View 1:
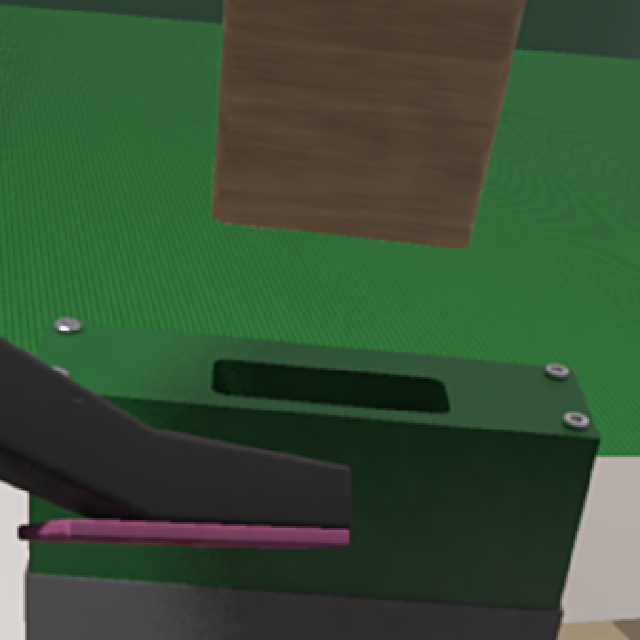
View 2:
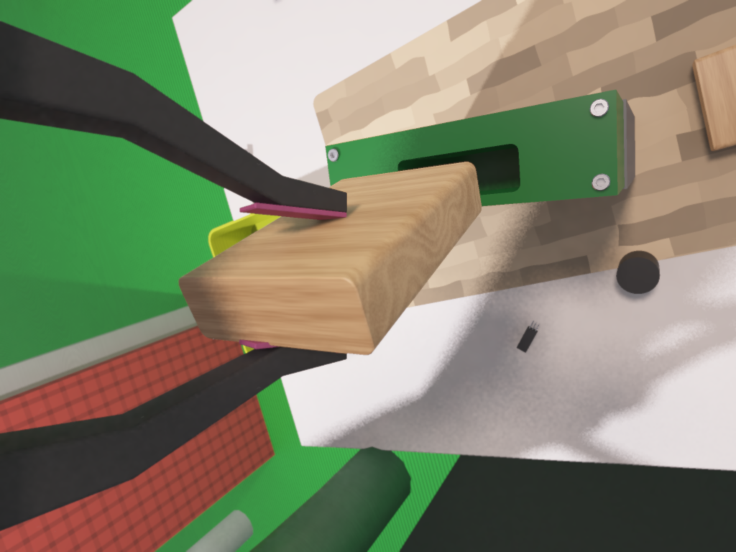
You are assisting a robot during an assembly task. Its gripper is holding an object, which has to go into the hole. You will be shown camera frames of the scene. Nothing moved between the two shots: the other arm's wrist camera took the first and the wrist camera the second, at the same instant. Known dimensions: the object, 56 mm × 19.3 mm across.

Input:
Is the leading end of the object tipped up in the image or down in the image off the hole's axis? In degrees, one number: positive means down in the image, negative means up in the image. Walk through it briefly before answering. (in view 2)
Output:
Leading end at (405, 196)
50 mm back along its center line: (335, 254)
If it were straight, that would be at (325, 210)
The difference has a component of 45.2 px down in the image
At about 3.52 px/mm, that's 45.2 / 3.52 = 12.8 mm
Its back end leans asin(12.8 / 50) = 15° that way, so its leading end points up in the image
Answer: -15
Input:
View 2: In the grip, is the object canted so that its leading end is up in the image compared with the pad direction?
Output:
Yes
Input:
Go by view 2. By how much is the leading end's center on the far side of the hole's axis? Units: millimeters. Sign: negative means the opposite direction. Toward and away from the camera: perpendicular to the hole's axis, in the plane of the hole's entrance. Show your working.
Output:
View 2: leading end at (405, 196), hole at (454, 175)
View 1: leading end at (341, 210), hole at (331, 386)
Let g be the gap along the axis, d the offset away from view 2's camera, and s the offset downward in view 2
s ≈ 5.4 mm
In view 2 it looks 18.6 mm out along the axis: 0.36 g + 0.93 d - 0.03 s = 18.6
In view 1 it looks 37.9 mm out along the axis: 0.9 g - 0.05 d - 0.43 s = 37.9
Solving: g = 44.8 mm, d = 2.8 mm
Answer: 2.8
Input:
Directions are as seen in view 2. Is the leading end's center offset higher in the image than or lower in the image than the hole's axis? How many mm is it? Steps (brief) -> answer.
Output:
Leading end at (405, 196), hole at (454, 175)
Gap along the axis ≈ 44.9 mm
Pushed straight in, it lands at (449, 188)
Its miss has a component of 12.2 px down in the image
Scale that way ≈ 2.25 px/mm
Offset = 12.2 / 2.25 = 5.4 mm
Answer: Lower, 5.4 mm
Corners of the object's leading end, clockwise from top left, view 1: (214, 170), (464, 200), (470, 251), (210, 222)
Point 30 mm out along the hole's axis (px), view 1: (345, 267)
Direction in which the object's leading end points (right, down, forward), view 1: [-0.16, 0.64, 0.75]
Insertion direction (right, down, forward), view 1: [-0.14, 0.82, 0.56]
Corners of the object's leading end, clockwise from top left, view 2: (337, 179), (474, 160), (483, 215), (350, 225)
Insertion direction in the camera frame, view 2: [0.52, -0.23, 0.82]
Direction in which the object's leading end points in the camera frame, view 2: [0.47, -0.47, 0.75]
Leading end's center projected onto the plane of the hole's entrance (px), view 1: (320, 395)
